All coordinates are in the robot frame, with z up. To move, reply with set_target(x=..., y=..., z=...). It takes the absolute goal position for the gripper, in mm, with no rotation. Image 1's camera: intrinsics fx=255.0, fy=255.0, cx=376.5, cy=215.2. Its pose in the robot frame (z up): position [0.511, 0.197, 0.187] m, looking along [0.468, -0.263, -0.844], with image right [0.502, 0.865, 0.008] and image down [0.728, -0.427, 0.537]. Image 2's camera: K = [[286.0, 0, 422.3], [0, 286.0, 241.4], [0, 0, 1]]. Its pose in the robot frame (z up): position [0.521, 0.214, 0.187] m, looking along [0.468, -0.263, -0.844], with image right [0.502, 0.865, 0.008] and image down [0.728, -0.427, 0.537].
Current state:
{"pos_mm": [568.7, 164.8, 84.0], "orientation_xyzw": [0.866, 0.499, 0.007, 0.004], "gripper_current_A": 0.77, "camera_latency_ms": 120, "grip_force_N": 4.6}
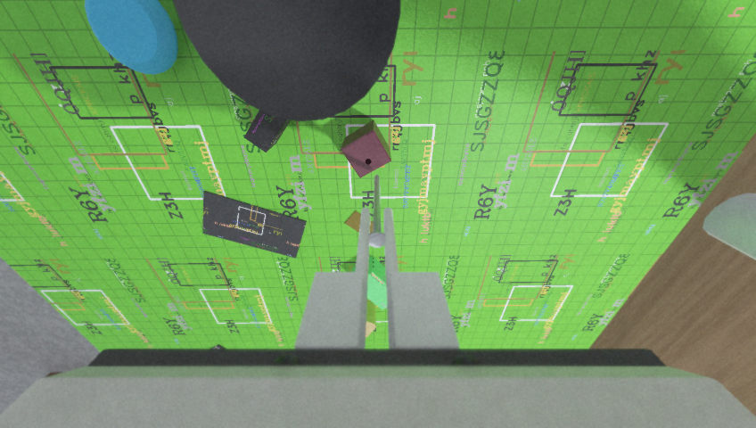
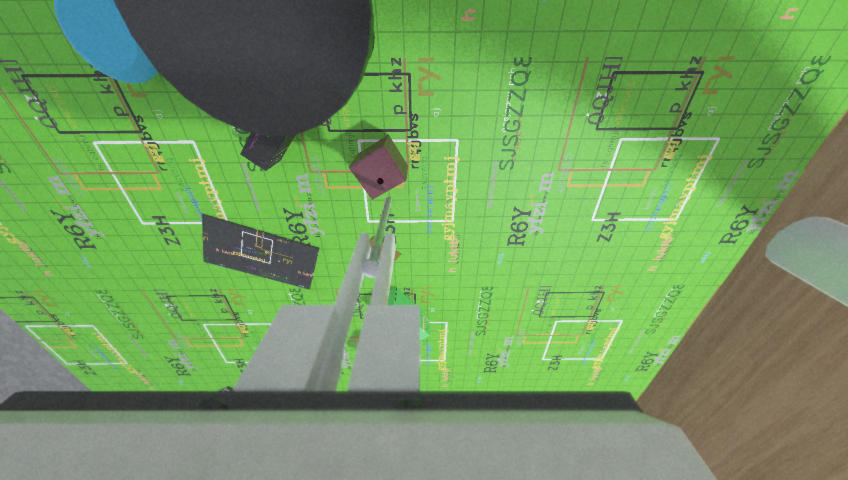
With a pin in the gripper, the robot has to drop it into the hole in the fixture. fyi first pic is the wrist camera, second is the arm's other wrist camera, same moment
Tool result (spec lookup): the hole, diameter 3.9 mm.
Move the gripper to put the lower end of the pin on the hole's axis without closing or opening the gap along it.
set_target(x=559.9, y=163.4, z=84.0)
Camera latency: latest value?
120 ms
